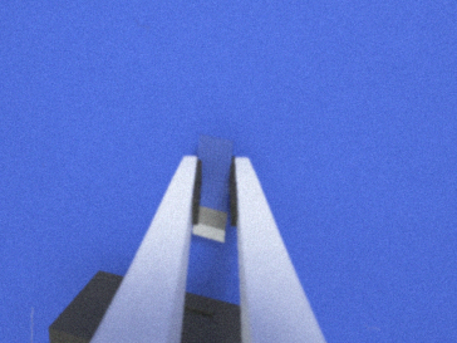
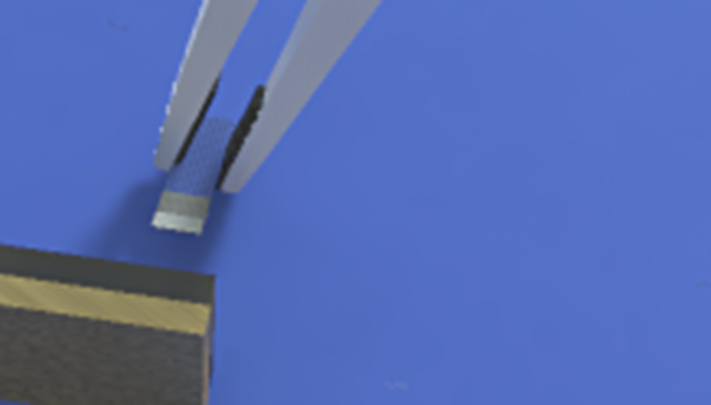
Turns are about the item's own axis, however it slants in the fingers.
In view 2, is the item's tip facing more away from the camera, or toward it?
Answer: Toward
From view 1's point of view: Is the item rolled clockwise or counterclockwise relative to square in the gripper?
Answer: Clockwise
